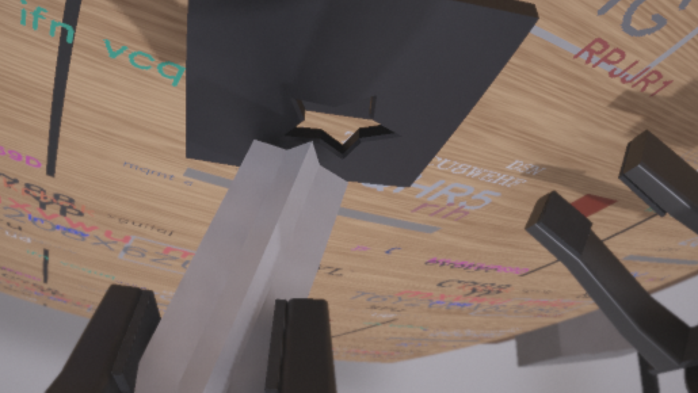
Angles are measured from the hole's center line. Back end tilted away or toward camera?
toward

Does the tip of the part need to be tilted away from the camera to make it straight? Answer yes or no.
no

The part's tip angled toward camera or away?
away

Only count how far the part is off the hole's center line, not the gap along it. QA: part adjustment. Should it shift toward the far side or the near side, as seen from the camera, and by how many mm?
Near side, 15.0 mm

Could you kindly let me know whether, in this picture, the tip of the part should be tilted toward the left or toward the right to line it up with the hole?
The tip should be tilted toward the left.

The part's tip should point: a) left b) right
a

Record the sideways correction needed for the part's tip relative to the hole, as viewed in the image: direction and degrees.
Left, 15°

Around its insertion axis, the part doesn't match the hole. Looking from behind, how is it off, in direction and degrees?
Counter-clockwise by 14°

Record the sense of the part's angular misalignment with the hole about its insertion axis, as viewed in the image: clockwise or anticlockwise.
anticlockwise

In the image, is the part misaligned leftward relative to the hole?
Yes

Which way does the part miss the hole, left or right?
left

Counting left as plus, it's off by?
9.9 mm
